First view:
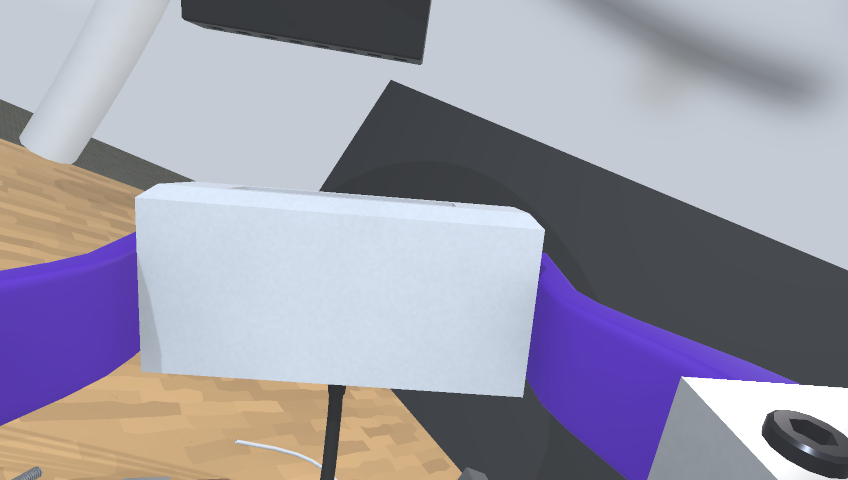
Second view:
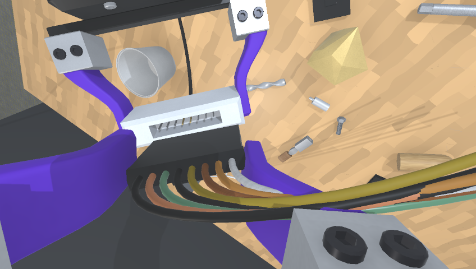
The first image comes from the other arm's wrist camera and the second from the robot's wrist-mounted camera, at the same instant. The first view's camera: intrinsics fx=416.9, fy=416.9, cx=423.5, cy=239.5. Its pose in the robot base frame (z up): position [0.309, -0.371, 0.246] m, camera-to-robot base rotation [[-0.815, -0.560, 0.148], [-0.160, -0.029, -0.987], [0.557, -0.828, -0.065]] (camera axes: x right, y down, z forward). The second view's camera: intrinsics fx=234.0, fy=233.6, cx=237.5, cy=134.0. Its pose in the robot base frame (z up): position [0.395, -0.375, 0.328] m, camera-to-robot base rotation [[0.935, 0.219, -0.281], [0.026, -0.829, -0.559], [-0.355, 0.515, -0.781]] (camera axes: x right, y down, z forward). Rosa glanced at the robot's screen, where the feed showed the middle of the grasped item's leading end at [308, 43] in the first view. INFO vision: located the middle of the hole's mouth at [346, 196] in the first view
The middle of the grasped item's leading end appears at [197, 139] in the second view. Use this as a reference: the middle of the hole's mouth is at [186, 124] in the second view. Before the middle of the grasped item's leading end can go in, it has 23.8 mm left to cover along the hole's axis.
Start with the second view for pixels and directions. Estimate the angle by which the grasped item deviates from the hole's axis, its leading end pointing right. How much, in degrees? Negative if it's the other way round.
7
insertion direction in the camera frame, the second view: [-0.12, -0.40, 0.91]
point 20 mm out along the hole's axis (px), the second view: [182, 140]
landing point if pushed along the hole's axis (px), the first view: [304, 192]
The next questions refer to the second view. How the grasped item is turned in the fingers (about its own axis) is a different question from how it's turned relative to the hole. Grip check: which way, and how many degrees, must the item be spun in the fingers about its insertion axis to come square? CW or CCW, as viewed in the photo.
CW 17°
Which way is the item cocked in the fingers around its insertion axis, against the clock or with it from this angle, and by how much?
Against the clock, 17°
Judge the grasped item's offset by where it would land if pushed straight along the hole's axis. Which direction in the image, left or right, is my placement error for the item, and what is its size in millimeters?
Right, 6 mm
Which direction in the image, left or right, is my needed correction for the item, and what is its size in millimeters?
Left, 6 mm
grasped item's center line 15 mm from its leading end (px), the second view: [192, 153]
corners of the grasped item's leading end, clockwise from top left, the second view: [154, 140], [238, 124], [241, 138], [158, 154]
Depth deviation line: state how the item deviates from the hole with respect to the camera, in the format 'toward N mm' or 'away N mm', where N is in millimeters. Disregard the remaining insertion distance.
toward 3 mm
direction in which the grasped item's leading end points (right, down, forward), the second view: [-0.03, -0.31, 0.95]
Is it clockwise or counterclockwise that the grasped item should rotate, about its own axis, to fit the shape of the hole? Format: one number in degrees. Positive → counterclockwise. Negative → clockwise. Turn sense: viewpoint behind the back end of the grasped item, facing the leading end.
0
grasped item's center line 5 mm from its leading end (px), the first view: [311, 9]
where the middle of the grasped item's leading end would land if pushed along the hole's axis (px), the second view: [199, 120]
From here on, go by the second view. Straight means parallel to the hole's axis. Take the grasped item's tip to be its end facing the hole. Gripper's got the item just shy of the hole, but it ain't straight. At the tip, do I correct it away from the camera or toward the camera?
Toward
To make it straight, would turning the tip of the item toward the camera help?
Yes
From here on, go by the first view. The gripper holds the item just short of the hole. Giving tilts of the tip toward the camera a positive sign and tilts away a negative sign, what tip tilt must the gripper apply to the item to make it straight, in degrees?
+7°
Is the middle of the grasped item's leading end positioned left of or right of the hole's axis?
left
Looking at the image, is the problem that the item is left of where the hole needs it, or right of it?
It's left of it.
